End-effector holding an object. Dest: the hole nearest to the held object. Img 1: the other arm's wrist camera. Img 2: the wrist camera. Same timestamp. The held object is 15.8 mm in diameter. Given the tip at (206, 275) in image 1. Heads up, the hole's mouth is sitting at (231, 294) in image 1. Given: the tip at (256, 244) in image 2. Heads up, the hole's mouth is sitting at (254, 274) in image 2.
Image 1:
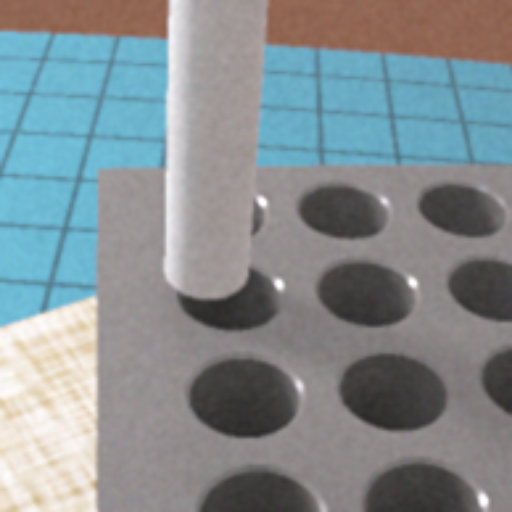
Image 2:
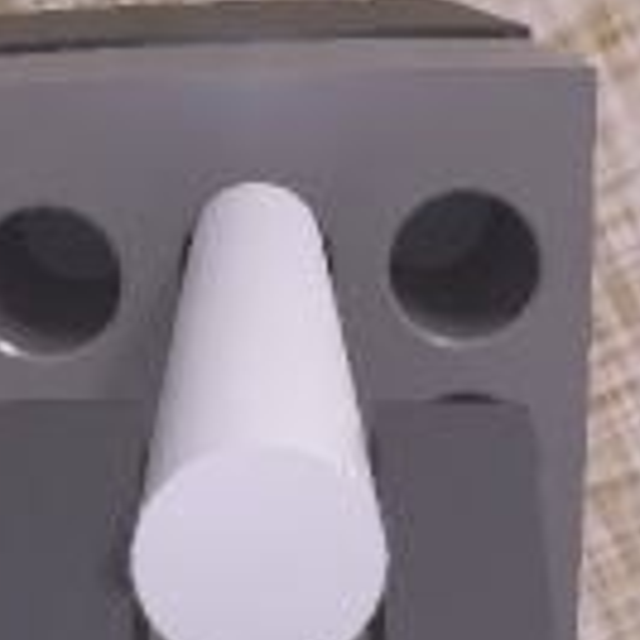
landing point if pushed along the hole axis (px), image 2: (256, 236)
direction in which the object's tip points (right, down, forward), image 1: [-0.03, 0.78, 0.62]
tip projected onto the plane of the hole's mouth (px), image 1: (205, 293)
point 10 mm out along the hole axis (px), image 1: (233, 253)
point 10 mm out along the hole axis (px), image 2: (254, 293)
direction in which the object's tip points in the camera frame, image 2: [0.00, -0.38, 0.93]
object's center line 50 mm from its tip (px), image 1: (216, 42)
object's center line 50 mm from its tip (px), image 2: (257, 354)
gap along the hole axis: 5 mm

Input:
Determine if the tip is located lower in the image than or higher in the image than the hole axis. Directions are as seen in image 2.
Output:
higher

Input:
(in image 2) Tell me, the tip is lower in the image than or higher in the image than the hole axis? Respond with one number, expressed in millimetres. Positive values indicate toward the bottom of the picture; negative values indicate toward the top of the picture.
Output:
-5
